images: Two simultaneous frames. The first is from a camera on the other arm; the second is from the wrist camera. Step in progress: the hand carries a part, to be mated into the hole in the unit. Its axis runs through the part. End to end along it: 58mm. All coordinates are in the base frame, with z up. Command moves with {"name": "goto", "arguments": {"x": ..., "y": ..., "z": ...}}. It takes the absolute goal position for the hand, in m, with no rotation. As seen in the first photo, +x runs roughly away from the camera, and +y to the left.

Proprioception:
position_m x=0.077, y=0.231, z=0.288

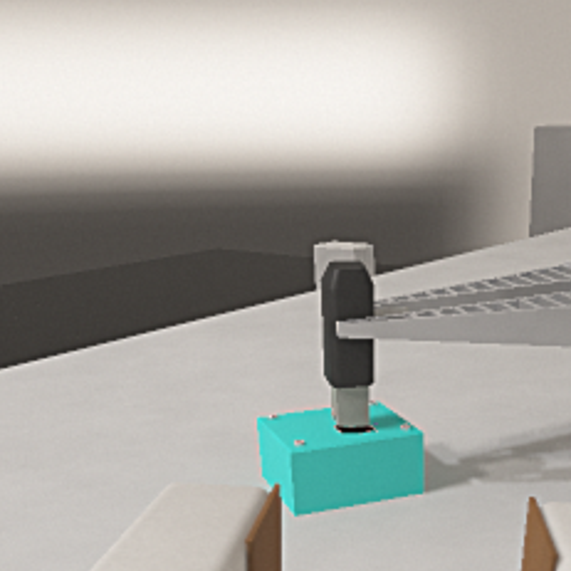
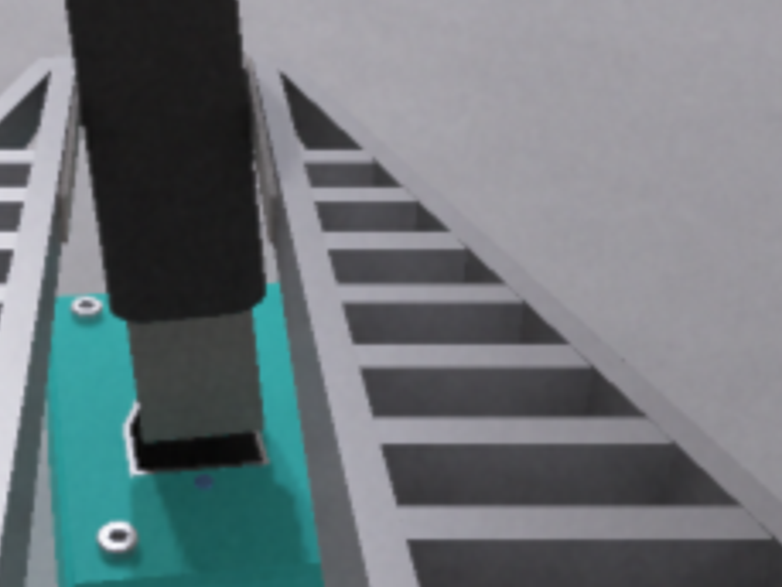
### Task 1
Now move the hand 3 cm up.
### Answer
{"name": "goto", "arguments": {"x": 0.077, "y": 0.231, "z": 0.318}}
